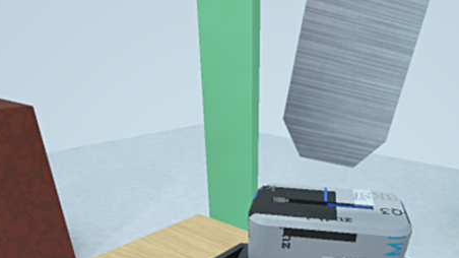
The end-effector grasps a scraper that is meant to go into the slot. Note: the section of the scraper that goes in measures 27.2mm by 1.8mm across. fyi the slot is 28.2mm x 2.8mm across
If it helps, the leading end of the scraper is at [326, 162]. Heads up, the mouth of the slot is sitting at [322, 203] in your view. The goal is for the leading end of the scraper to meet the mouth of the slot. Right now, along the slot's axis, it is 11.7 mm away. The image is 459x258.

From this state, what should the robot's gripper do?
Swing the scraper's rear end 7° to the left and 14° toward the viewer, pivoting on its tip. Roll it 9° clockwise, as seen from its rear end. Then guide it straight in.
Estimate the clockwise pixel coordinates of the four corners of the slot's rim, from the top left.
[273, 197], [372, 205], [373, 209], [272, 201]
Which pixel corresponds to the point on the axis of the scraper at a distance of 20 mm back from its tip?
[348, 78]
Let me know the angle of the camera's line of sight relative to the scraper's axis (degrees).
85
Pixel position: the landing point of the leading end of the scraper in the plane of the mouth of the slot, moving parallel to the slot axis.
[321, 203]
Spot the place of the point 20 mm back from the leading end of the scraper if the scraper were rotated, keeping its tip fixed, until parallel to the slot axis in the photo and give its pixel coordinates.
[337, 77]
